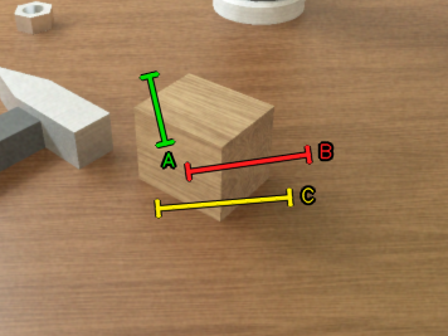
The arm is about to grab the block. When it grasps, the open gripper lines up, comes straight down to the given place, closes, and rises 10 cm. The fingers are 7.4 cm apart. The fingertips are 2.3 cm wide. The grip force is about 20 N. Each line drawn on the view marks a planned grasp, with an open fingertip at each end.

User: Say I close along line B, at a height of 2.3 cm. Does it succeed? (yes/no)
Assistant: no
